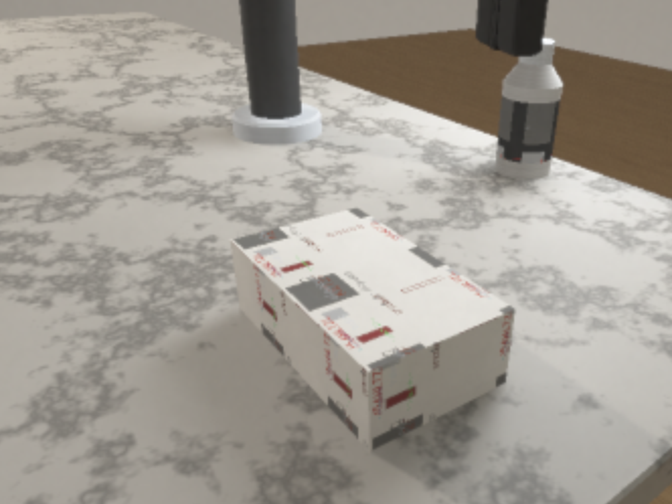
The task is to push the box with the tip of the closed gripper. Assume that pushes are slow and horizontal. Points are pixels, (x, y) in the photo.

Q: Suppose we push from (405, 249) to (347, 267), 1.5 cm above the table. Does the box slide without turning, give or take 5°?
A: No.
